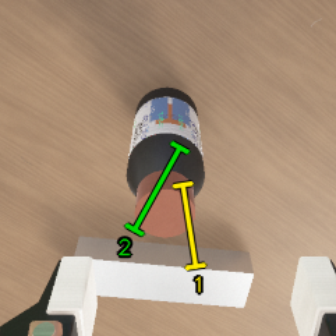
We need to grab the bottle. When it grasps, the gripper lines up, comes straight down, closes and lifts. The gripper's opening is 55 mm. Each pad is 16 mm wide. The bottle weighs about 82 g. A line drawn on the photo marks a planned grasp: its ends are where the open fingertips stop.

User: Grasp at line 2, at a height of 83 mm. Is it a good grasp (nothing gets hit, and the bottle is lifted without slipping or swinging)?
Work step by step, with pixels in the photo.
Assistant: Open fingertips: (134, 229) and (179, 147)
Way in: clear.
The fingers overlap it by 20 mm from their tips.
Width at the pads: 29 mm
Once gripped, the pads press on it about 15° from head-on.
Weight: about 82 g
Center of mass: (166, 151), 4 mm horizontally from the middle of where it's gripped
The pads can hold that.
Answer: Yes.
